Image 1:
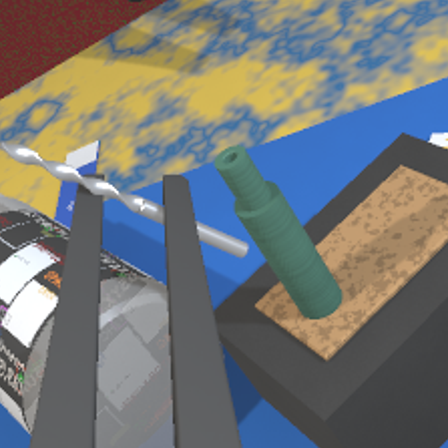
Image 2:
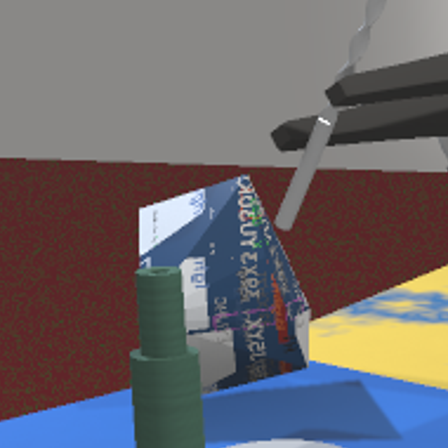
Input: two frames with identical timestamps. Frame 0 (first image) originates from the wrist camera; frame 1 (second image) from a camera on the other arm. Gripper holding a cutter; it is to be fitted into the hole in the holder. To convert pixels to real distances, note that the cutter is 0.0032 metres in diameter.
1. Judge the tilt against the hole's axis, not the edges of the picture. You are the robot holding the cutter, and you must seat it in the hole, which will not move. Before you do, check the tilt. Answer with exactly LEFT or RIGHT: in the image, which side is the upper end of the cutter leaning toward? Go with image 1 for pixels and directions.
LEFT

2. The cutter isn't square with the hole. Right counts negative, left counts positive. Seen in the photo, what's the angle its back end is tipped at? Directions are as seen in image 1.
30°

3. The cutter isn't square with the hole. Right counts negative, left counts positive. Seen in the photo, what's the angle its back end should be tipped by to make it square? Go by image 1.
-30°

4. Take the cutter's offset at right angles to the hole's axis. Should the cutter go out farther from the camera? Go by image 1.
Yes

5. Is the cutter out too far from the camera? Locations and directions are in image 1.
No

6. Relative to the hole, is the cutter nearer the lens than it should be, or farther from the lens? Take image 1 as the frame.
Nearer

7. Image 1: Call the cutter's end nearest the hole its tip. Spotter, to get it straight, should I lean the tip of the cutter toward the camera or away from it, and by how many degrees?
Away from the camera, 10°

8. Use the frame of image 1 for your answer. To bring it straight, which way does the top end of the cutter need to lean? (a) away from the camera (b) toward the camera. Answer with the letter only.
b

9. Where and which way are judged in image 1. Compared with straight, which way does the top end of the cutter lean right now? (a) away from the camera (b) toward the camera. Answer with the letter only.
a
